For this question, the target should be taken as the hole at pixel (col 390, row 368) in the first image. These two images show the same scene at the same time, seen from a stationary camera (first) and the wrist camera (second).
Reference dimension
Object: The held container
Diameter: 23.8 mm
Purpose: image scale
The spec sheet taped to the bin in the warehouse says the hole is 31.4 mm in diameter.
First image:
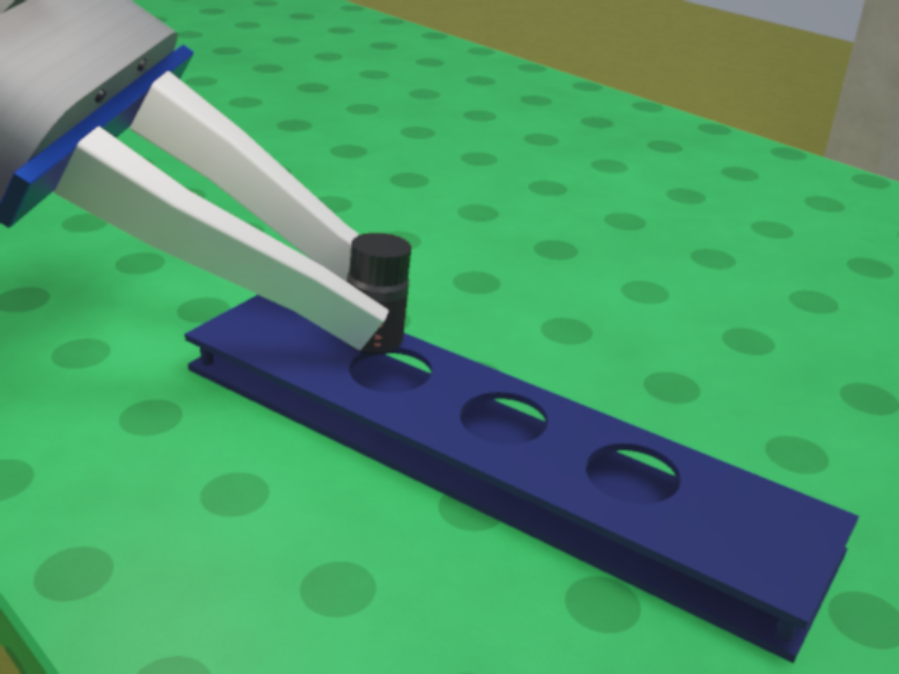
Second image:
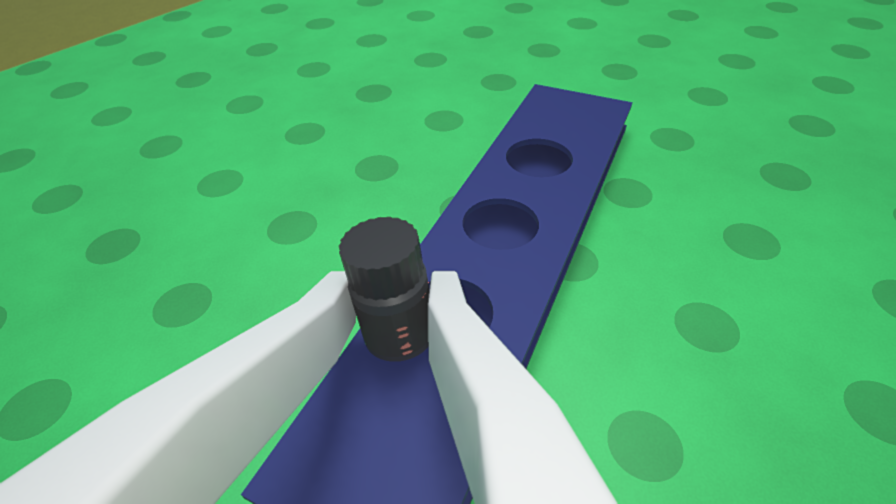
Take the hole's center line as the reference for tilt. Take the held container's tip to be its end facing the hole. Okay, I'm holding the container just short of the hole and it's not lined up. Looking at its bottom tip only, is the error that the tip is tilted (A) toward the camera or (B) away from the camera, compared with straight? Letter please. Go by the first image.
A
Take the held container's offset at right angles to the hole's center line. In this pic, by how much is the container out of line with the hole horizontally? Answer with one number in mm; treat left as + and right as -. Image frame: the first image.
+7.2 mm
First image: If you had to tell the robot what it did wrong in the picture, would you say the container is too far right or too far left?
I'd say it's too far left.
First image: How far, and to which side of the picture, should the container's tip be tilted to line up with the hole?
4° to the right
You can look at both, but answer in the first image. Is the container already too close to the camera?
No
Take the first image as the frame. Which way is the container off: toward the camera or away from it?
Away from the camera, 17.8 mm.
